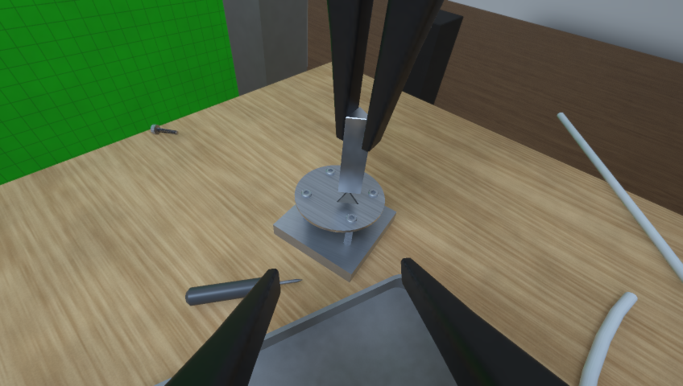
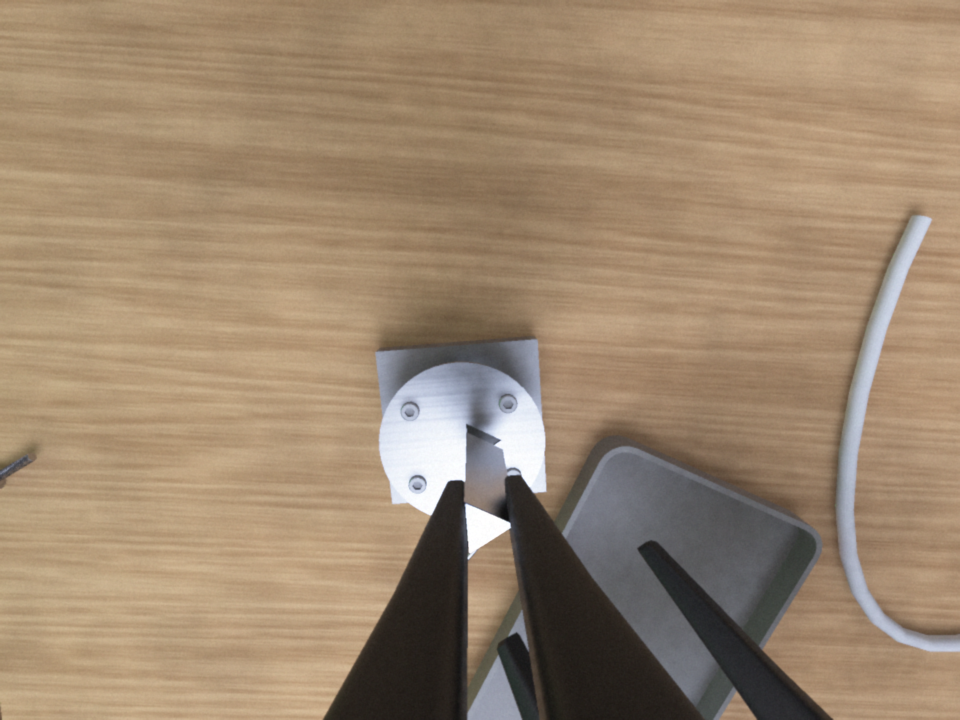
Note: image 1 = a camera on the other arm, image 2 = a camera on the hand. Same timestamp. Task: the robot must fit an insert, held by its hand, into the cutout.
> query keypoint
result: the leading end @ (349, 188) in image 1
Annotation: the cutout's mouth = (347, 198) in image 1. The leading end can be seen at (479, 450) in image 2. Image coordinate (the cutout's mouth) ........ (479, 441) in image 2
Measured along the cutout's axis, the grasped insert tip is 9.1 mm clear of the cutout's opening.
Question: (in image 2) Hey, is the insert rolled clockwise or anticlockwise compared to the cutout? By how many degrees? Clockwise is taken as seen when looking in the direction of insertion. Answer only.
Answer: 0 degrees
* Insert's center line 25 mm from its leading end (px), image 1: (353, 158)
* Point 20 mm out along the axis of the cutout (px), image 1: (351, 176)
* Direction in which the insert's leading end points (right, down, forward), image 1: [-0.07, 0.69, 0.72]
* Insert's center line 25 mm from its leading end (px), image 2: (480, 480)
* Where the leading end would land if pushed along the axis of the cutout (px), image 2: (479, 441)
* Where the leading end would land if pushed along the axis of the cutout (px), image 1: (347, 198)
